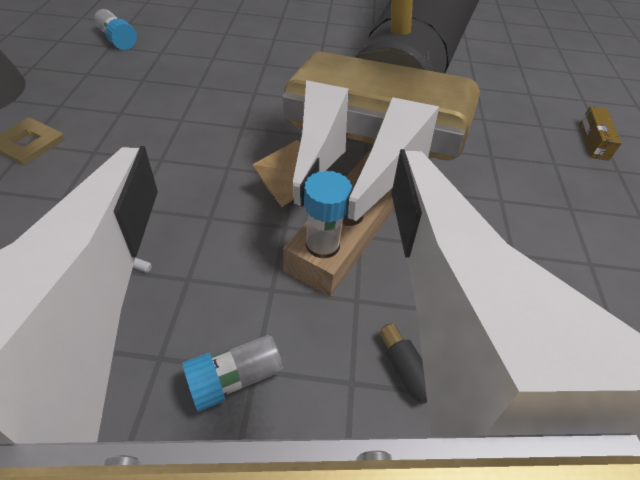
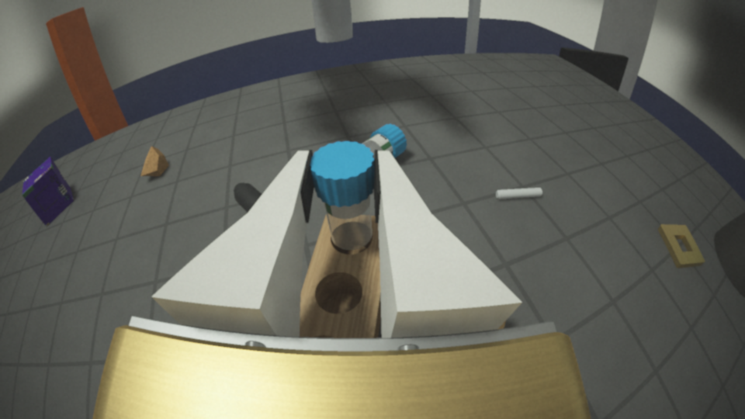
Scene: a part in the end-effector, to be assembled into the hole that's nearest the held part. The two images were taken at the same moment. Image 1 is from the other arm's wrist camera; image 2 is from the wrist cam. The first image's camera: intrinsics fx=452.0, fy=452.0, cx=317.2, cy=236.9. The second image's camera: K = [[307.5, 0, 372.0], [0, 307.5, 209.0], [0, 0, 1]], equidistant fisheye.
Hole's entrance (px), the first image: (322, 244)
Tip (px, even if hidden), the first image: (322, 242)
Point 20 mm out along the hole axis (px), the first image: (325, 223)
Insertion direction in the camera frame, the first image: [-0.06, 0.64, 0.76]
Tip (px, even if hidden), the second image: (351, 234)
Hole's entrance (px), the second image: (351, 237)
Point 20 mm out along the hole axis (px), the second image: (347, 209)
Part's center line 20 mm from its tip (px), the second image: (347, 206)
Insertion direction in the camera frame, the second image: [0.04, 0.70, 0.72]
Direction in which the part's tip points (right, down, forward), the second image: [0.04, 0.70, 0.71]
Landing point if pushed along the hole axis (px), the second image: (352, 237)
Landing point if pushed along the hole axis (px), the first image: (322, 244)
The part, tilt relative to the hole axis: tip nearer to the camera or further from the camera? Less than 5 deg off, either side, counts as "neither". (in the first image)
neither
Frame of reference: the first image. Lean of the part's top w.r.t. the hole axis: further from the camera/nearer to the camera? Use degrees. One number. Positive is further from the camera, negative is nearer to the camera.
0
